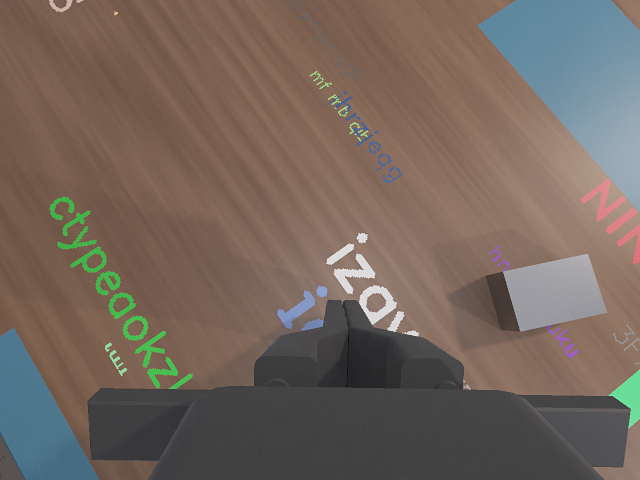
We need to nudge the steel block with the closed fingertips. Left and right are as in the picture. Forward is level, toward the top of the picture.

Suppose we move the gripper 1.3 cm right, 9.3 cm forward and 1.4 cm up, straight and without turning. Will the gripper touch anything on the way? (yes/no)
no

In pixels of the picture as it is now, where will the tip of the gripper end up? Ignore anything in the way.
(378, 65)

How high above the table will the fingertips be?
2.1 cm

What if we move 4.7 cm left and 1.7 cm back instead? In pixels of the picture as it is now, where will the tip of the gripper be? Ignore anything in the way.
(202, 382)
